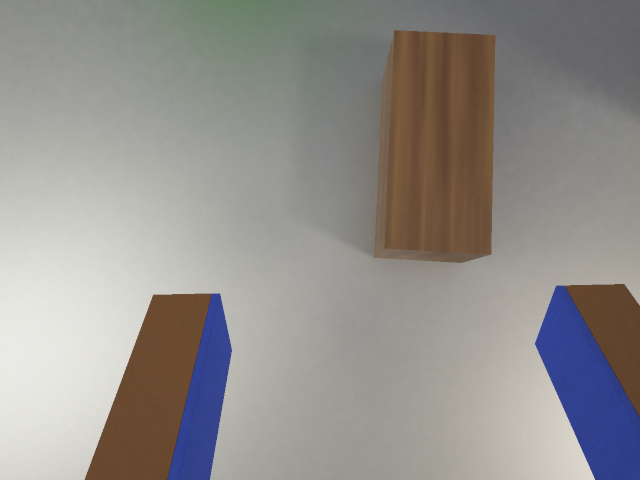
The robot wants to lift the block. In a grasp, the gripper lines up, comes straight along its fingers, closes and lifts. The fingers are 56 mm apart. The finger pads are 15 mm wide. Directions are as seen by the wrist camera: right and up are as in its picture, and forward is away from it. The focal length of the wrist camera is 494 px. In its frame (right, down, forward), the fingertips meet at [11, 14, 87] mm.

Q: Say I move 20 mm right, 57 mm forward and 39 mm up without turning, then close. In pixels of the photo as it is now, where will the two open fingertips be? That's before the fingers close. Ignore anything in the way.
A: [332, 155] and [524, 150]

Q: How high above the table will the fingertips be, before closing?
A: 14 mm

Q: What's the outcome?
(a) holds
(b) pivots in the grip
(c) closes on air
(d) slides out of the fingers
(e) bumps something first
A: a

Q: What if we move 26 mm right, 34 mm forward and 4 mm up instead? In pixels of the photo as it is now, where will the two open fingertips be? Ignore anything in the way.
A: [358, 282] and [587, 277]

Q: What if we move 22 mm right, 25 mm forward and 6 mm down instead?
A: [344, 329] and [593, 324]

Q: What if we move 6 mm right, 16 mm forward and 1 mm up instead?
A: [268, 307] and [536, 301]
